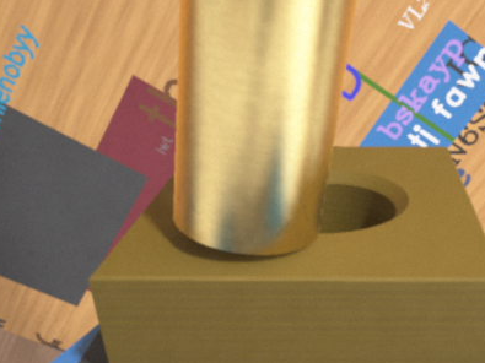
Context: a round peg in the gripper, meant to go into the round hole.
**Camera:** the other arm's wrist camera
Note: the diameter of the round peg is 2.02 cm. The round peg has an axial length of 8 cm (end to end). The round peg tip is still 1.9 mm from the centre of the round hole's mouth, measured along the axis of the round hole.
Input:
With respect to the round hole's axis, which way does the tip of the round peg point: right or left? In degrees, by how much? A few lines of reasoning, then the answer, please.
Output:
Tip at x=248, y=220
20 mm back along its center line: x=262, y=75
If it were straight, that would be at x=234, y=72
The difference has a component of 28.1 px right
At about 8.14 px/mm, that's 28.1 / 8.14 = 3.5 mm
Its back end leans asin(3.5 / 20) = 10° that way, so its tip points left
So: left, 10°
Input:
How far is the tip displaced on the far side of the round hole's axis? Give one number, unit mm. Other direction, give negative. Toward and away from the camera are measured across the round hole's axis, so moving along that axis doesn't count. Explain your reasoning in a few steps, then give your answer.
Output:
Tip at x=248, y=220, round hole at x=323, y=197
Gap along the axis ≈ 1.9 mm
Pushed straight in, it lands at x=249, y=233
Its miss has a component of 32.0 px toward the camera
Scale that way ≈ 2.57 px/mm
Offset = 32.0 / 2.57 = 12.5 mm
So: -12.5
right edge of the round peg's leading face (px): x=319, y=228
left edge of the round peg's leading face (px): x=174, y=212
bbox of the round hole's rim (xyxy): [248, 173, 396, 227]
